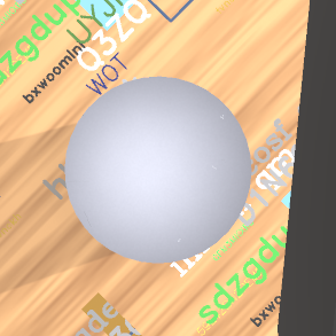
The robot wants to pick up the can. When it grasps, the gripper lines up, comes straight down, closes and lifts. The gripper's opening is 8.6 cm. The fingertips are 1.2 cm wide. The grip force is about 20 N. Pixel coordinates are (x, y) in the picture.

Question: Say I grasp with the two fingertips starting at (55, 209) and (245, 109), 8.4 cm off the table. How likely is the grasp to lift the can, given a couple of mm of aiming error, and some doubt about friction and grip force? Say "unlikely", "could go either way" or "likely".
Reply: likely
